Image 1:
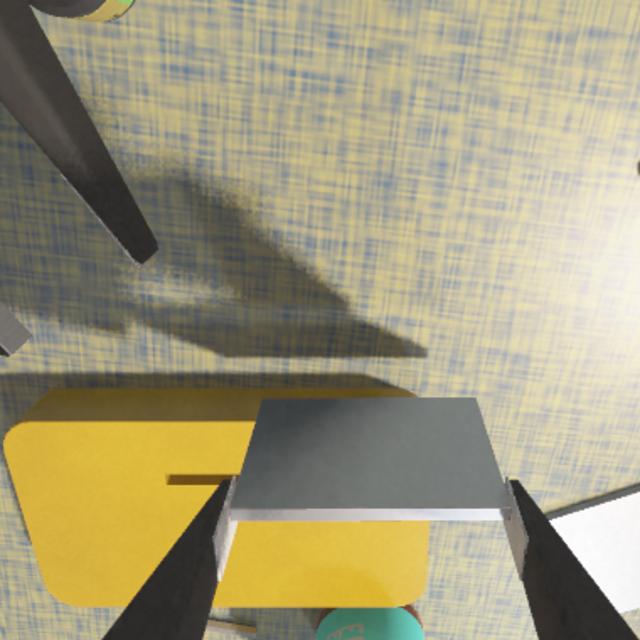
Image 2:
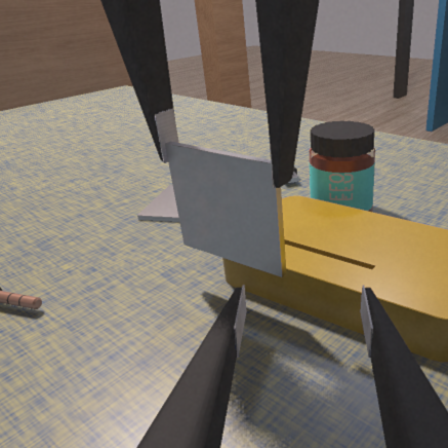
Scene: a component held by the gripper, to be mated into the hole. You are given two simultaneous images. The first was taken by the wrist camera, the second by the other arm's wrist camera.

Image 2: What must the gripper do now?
Move the component 44 mm right and 2 mm away from the camera. Then slide it straight in.
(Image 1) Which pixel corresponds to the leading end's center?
(369, 403)
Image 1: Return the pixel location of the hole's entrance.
(265, 479)
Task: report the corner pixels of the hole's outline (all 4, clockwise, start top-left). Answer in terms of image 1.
(164, 474), (365, 474), (365, 485), (166, 485)
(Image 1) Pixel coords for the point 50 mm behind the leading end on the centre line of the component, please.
(370, 497)
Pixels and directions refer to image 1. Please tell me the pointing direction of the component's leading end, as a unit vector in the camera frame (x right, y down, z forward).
[-0.01, -0.48, 0.88]
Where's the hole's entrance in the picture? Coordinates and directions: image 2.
(316, 251)
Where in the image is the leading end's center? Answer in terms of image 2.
(232, 258)
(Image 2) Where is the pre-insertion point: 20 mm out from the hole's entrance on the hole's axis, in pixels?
(316, 217)
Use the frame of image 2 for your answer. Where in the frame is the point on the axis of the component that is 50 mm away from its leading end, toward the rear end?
(220, 166)
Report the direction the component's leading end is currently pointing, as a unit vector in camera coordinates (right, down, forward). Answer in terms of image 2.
[0.04, 0.87, 0.50]
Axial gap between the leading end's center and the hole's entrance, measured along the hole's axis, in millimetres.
0 mm
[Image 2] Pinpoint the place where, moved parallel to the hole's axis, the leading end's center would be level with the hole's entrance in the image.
(232, 259)
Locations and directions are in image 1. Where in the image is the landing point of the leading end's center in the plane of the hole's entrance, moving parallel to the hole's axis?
(369, 402)
